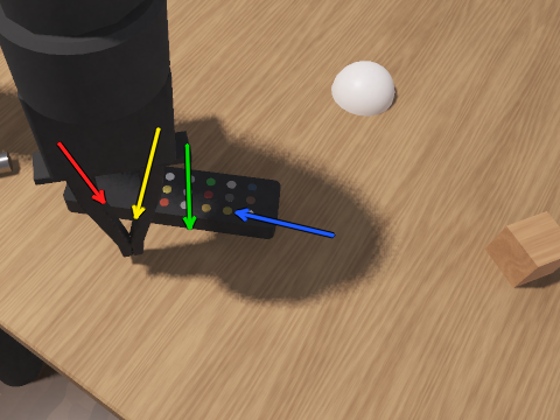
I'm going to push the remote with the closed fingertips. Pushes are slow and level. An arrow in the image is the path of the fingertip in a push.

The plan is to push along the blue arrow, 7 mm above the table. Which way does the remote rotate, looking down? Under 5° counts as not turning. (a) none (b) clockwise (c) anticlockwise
a

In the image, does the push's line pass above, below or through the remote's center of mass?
Through it

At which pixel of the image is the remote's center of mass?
(172, 196)

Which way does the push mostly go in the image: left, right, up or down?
left

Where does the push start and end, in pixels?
From (332, 235) to (237, 212)
